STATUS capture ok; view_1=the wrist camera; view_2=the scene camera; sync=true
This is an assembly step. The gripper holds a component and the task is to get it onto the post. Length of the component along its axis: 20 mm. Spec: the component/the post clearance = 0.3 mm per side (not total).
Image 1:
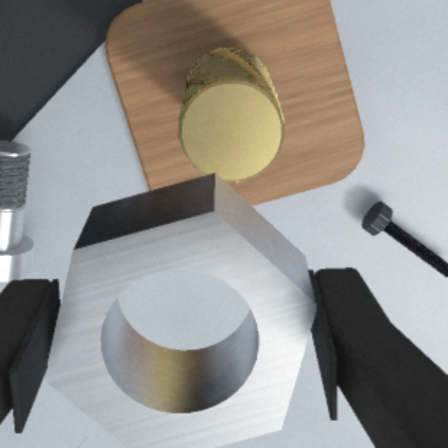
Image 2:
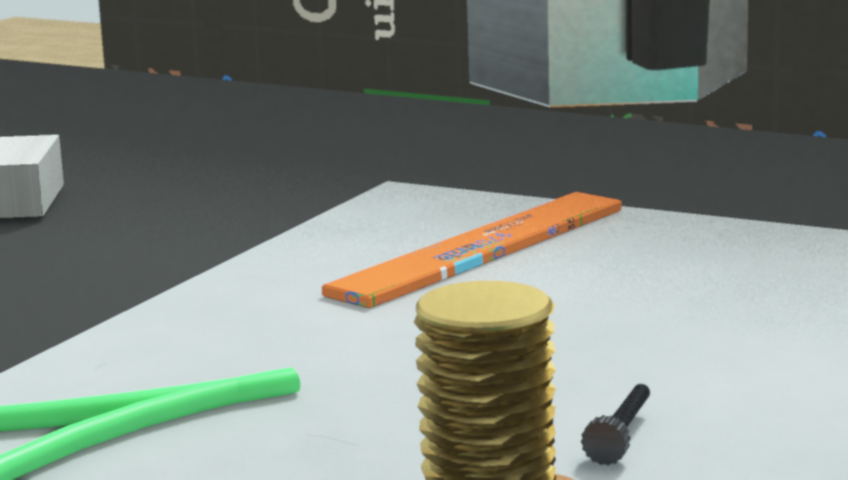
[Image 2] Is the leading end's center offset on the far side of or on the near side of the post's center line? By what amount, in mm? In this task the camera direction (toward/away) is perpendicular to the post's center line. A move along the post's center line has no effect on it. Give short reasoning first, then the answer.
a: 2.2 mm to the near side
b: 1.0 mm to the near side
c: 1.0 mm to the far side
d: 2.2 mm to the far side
Image 2: leading end at (608, 78), post at (483, 300)
Image 1: leading end at (185, 287), post at (231, 132)
Let g be the gap along the axis, d the offset away from image 2's camera, and s the offset to the right in image 2
s ≈ 21.0 mm
In image 2 it looks 35.0 mm out along the axis: 0.95 g + 0.32 d - 0.01 s = 35.0
In image 1 it looks -10.0 mm across the axis (right is positive): 0.92 d - 0.38 s = -10.0
Solving: g = 37.8 mm, d = -2.2 mm
=> a

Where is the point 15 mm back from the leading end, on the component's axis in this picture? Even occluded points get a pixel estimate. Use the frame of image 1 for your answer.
(181, 326)

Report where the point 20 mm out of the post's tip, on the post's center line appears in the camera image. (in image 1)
(233, 157)

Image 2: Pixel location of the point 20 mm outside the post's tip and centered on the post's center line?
(480, 185)

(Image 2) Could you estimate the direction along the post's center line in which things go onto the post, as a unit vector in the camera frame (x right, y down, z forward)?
[0.04, 0.96, 0.29]

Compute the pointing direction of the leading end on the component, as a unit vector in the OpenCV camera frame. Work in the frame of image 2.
[0.04, 0.96, 0.29]

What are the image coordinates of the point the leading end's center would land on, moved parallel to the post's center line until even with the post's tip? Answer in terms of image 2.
(609, 303)

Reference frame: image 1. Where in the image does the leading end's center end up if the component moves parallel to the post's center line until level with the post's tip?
(192, 215)
